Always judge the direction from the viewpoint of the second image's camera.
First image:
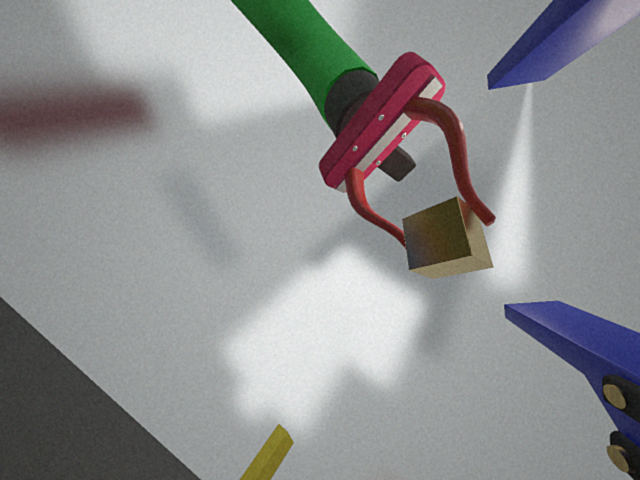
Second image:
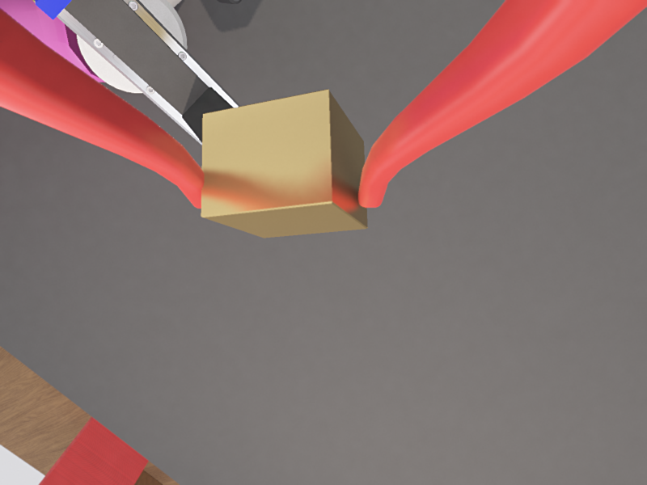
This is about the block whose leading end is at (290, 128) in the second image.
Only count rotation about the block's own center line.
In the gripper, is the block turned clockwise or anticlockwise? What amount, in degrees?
18° anticlockwise
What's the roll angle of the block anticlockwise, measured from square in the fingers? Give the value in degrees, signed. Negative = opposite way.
18
